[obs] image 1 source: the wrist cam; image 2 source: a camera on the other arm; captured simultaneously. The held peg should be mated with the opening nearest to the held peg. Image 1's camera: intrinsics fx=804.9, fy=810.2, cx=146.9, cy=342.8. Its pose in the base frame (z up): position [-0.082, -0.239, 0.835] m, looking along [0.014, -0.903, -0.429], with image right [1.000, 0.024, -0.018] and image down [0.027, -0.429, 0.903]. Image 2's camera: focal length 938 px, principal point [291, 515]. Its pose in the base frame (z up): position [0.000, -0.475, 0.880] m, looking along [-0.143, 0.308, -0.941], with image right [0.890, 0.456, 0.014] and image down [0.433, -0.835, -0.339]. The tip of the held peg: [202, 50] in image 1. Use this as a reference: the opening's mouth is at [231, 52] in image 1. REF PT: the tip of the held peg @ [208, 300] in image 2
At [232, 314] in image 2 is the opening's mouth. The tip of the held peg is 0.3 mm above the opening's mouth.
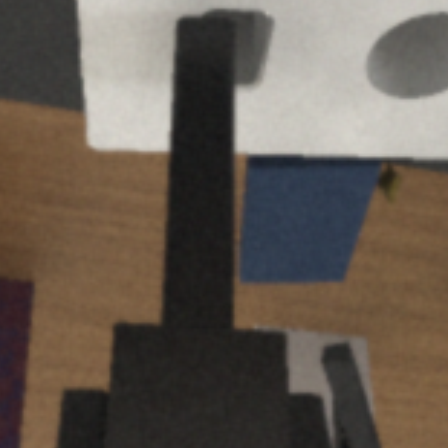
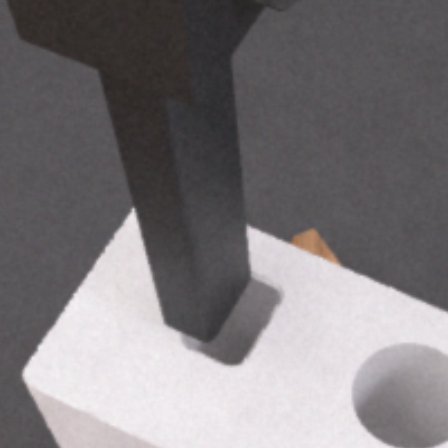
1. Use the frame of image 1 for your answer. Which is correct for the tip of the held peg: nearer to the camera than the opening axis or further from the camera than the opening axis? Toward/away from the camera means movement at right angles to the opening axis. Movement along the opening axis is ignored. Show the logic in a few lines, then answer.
Image 1: tip at [202, 50], opening at [231, 52]
Image 2: tip at [208, 300], opening at [232, 314]
Let g be the gap along the axis, d the offset away from image 1's camera, and s the offset to the right in image 1
s ≈ -6.5 mm
In image 1 it looks -0.9 mm out along the axis: 0.71 g + 0.71 d + 0.02 s = -0.9
In image 2 it looks 3.7 mm out along the axis: 0.53 g - 0.77 d - 0.37 s = 3.7
Solving: g = 0.4 mm, d = -1.4 mm
So: Nearer
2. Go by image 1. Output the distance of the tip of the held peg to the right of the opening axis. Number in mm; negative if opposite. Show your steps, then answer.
Tip at [202, 50], opening at [231, 52]
Gap along the axis ≈ 0.3 mm
Pushed straight in, it lands at [202, 49]
Its miss has a component of 28.5 px to the left
Scale that way ≈ 4.37 px/mm
Offset = 28.5 / 4.37 = 6.5 mm
So: -6.5
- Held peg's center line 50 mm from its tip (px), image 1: [197, 236]
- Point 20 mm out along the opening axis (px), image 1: [233, 121]
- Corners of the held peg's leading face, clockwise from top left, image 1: [180, 15], [232, 18], [223, 83], [175, 80]
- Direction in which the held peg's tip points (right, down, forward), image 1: [0.05, -0.90, 0.43]
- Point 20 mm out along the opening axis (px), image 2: [228, 262]
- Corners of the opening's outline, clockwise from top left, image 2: [227, 264], [284, 289], [237, 368], [179, 341]
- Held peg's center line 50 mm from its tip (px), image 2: [180, 141]
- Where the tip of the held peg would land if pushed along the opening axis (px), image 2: [208, 300]
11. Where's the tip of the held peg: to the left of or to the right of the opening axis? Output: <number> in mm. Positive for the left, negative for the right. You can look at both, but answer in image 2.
5.2
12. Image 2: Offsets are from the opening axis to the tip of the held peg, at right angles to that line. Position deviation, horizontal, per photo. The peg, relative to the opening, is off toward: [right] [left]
Left
